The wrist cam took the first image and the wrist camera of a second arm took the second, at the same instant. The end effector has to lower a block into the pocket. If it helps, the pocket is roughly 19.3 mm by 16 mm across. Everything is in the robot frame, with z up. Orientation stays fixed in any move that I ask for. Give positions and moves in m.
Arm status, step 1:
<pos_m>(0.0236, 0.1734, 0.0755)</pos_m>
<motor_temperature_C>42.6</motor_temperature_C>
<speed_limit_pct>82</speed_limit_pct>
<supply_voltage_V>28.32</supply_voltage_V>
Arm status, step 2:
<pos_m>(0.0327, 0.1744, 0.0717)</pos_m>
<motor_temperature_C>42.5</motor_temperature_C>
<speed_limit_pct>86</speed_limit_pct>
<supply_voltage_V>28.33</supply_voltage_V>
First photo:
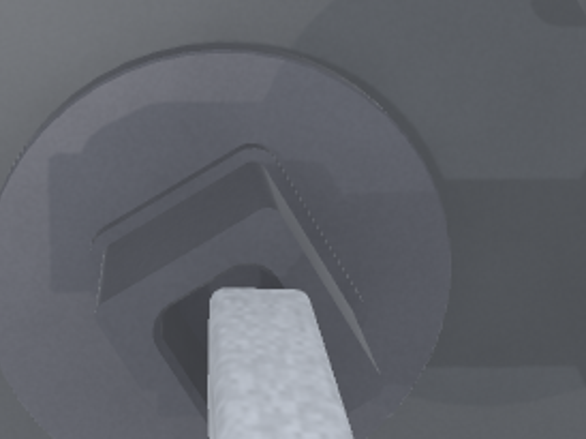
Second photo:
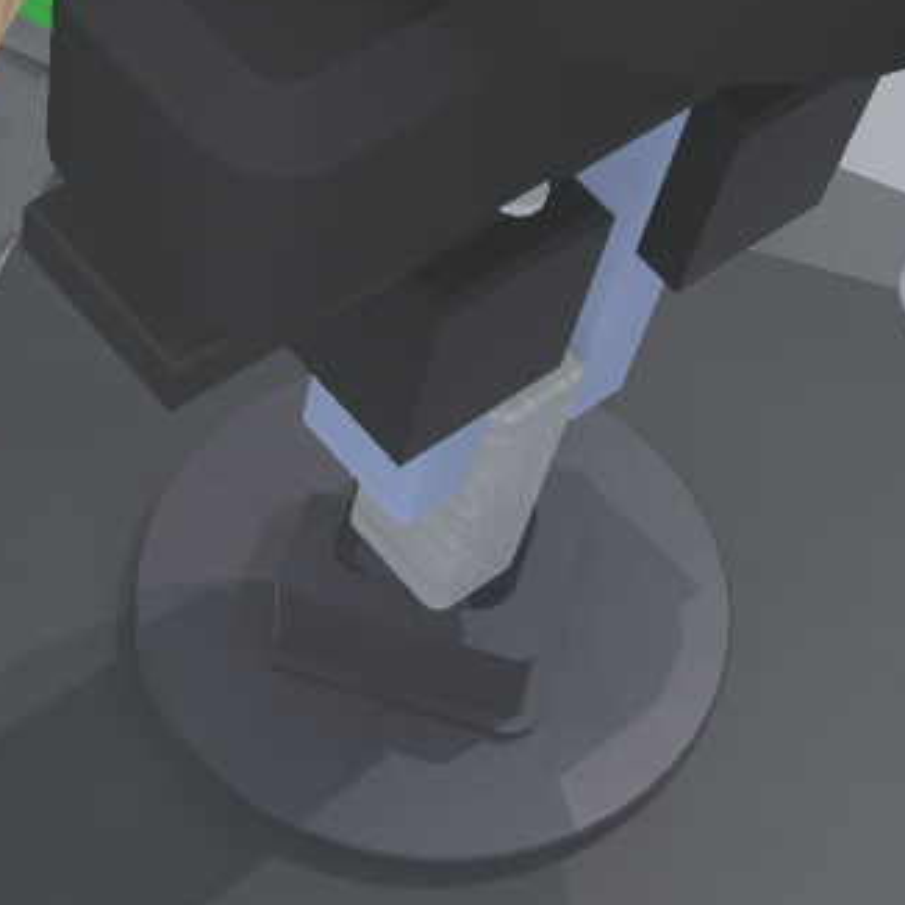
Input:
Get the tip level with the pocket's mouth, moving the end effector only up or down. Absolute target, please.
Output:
(0.0327, 0.1744, 0.0707)
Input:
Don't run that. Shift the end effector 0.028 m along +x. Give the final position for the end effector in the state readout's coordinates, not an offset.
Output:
(0.0607, 0.1744, 0.0717)
